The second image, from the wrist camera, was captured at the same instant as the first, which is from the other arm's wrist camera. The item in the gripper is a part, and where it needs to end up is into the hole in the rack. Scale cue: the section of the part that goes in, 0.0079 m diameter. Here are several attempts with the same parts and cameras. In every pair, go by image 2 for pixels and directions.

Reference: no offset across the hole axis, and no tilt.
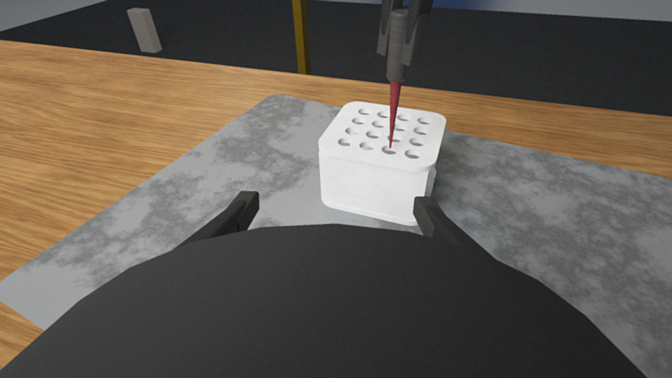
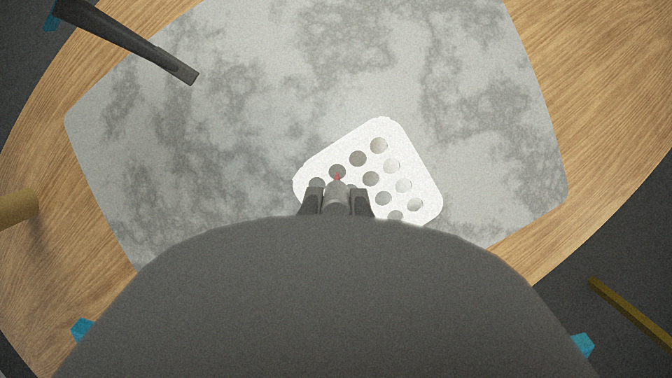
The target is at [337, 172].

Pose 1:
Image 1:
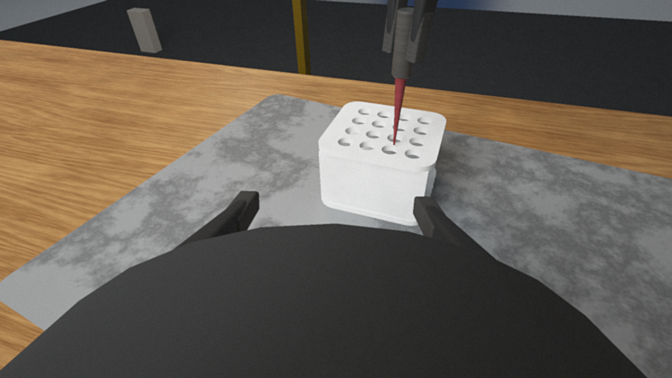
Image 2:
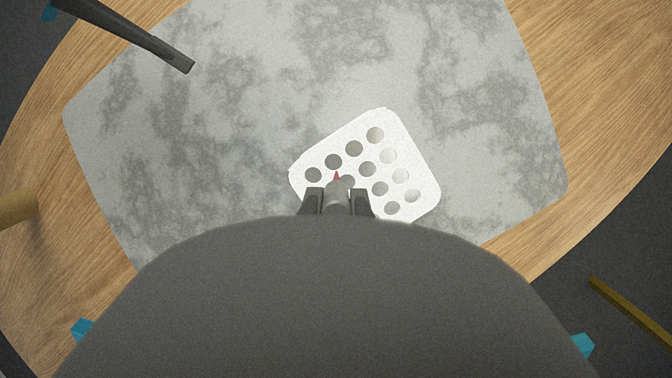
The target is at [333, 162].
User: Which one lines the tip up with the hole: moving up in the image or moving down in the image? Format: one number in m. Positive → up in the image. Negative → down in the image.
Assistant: 0.0062
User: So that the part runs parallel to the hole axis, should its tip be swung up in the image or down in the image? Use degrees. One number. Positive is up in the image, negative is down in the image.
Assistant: -1
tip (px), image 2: [336, 171]
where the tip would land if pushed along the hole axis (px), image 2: [336, 171]

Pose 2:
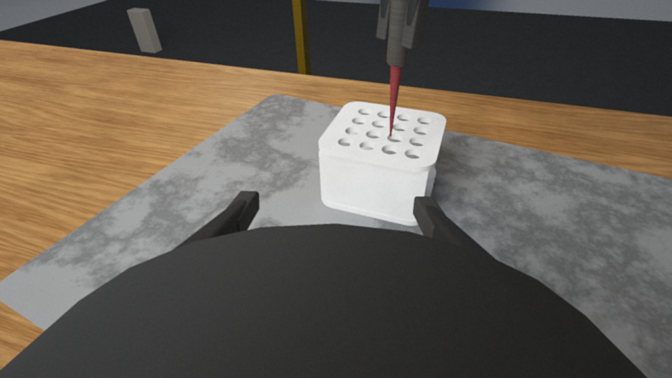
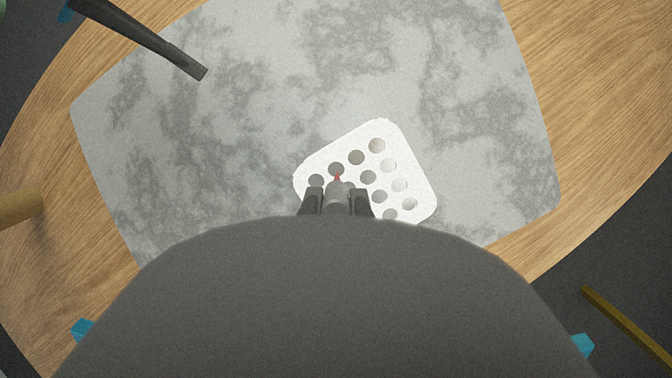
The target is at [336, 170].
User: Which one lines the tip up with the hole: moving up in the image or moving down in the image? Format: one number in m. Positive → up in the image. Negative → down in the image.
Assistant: 0.0001
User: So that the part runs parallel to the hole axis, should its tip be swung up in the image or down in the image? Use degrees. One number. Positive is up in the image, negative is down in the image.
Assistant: 0
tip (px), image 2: [337, 173]
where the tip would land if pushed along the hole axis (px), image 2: [337, 170]

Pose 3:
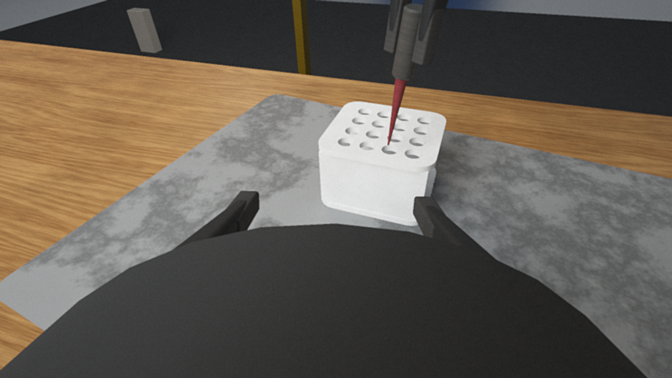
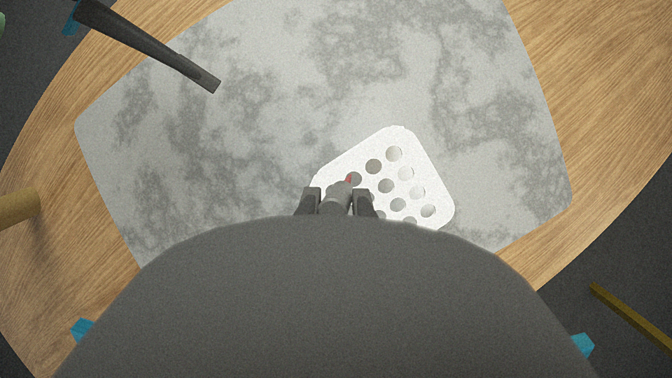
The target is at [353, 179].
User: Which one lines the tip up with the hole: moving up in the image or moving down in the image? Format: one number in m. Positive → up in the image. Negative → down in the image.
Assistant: -0.0050
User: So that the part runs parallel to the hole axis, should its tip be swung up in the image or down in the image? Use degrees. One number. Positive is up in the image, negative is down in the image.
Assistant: 0
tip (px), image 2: [350, 174]
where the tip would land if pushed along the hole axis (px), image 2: [350, 173]

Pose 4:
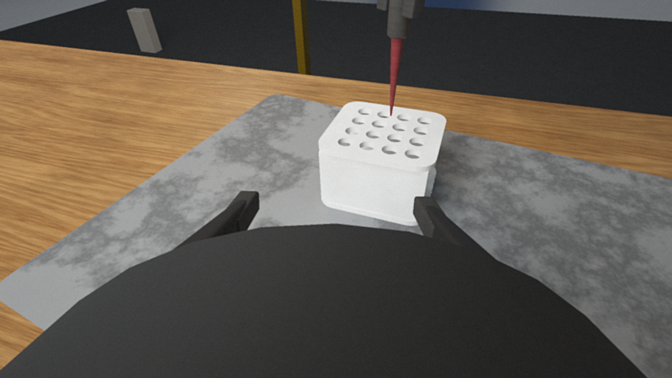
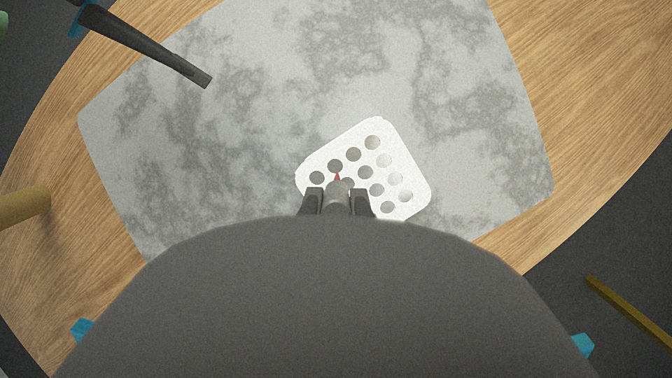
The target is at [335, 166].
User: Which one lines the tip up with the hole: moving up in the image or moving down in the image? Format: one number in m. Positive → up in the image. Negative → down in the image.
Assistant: -0.0003
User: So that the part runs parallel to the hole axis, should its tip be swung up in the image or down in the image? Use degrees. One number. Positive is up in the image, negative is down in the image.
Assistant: 0
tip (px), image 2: [337, 172]
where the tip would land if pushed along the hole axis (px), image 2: [337, 166]

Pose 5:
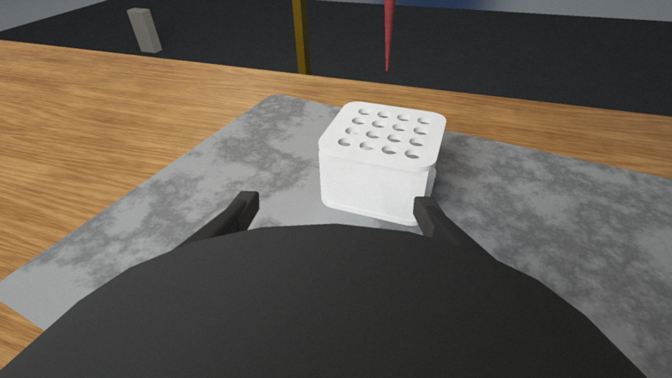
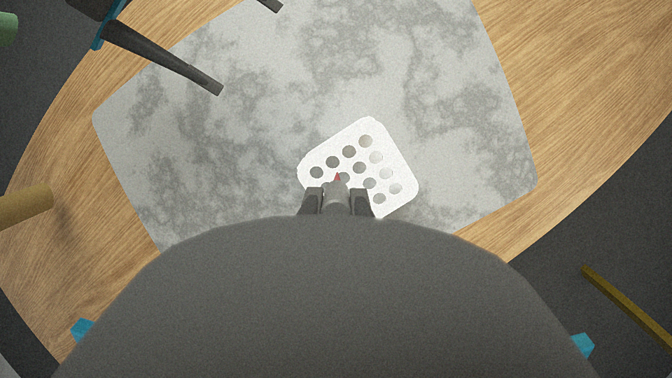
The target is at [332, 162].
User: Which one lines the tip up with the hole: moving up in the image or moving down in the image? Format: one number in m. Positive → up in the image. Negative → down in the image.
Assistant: -0.0043
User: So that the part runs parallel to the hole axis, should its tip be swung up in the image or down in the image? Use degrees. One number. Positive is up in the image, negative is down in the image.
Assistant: 2
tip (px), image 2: [337, 173]
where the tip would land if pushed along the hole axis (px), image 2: [337, 157]
